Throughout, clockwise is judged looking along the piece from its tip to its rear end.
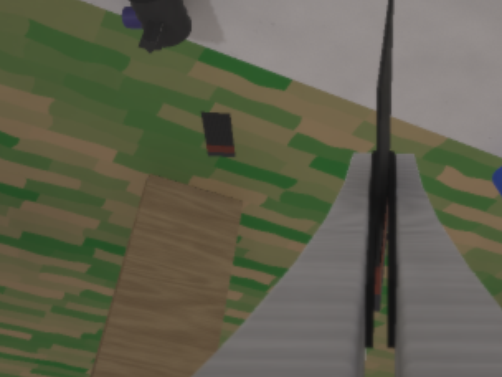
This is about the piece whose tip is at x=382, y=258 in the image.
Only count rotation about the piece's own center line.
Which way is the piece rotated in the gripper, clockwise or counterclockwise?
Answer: counterclockwise

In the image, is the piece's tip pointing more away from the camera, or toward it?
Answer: away

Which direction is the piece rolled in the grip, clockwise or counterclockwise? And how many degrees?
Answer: 4° counterclockwise
